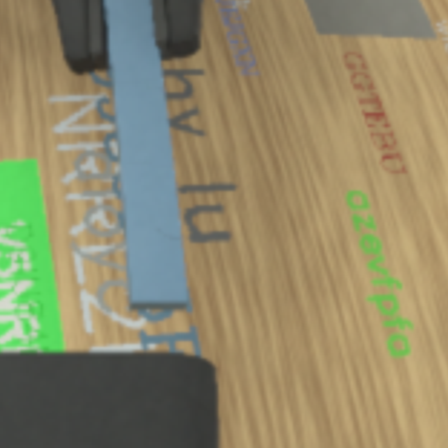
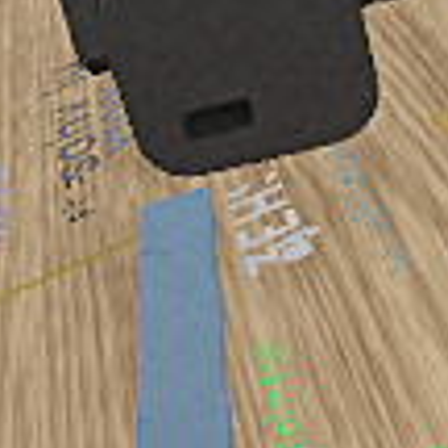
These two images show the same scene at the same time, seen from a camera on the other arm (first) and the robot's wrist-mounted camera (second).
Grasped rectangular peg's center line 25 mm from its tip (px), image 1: [144, 147]
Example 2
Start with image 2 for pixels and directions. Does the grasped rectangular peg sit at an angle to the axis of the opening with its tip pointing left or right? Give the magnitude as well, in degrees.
Left, 2 degrees
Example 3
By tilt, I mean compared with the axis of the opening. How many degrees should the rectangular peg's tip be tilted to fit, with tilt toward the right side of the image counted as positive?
2°
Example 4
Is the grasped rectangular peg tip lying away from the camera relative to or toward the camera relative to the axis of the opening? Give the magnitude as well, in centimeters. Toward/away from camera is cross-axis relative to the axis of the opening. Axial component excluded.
Away, 0.3 cm
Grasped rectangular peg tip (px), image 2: [177, 207]
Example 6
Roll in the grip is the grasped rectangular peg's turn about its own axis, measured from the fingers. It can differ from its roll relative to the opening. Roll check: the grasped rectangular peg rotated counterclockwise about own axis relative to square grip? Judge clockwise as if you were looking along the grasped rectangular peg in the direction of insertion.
Yes
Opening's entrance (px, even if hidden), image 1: [120, 405]
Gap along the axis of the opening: 1.4 cm
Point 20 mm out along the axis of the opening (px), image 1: [118, 259]
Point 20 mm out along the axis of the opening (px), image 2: [220, 211]
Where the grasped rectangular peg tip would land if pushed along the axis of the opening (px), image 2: [178, 144]
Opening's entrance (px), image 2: [217, 119]
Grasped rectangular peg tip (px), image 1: [158, 306]
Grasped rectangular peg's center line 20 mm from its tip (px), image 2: [181, 318]
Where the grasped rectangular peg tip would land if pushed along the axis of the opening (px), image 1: [161, 409]
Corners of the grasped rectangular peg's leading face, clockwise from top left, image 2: [139, 207], [206, 185], [214, 208], [148, 229]
